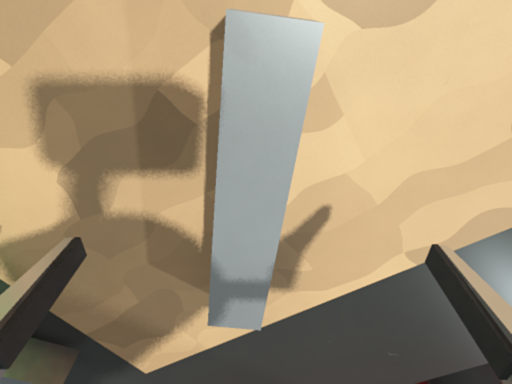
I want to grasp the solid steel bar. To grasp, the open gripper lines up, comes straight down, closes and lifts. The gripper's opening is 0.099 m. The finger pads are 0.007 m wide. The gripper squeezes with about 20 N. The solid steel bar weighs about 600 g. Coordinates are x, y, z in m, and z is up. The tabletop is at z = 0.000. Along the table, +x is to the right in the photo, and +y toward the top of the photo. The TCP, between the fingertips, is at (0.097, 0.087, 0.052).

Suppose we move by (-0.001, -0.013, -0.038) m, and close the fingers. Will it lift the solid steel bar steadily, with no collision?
Yes

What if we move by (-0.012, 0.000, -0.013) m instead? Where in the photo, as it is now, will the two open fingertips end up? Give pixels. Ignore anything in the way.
(67, 218) and (370, 224)
